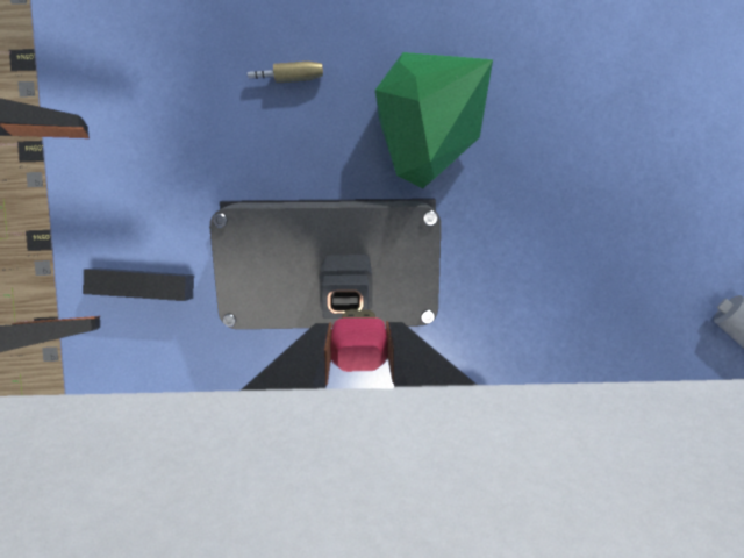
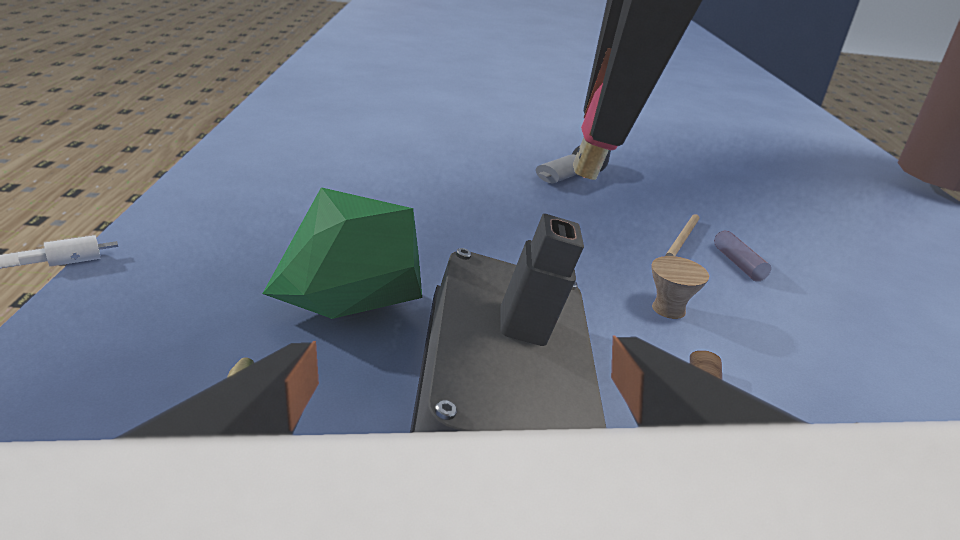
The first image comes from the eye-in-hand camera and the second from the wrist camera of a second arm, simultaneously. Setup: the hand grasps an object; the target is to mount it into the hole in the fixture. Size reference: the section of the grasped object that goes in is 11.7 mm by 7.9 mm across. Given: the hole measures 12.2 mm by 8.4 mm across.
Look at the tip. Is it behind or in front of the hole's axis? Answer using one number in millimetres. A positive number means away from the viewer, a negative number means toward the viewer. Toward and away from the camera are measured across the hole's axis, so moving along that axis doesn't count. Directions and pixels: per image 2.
5.1
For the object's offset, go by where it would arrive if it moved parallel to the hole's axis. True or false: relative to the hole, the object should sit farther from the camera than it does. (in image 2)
False
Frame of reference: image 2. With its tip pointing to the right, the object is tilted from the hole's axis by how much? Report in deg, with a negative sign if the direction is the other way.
0
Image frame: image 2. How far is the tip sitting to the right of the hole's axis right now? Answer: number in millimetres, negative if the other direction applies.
-0.9
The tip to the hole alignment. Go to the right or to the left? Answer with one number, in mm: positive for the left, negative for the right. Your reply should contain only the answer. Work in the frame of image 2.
-0.9
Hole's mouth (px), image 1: x=345, y=301
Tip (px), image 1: x=358, y=320
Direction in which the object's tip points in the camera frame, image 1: [-0.03, -0.27, 0.96]
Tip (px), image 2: x=584, y=171
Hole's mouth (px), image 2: x=563, y=229
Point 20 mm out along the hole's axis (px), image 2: x=584, y=177
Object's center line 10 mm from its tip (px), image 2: x=595, y=144
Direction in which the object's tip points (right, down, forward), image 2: [-0.30, 0.81, 0.50]
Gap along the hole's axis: 20.3 mm
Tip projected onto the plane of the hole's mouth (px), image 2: x=562, y=222
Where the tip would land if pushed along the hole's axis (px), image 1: x=358, y=302
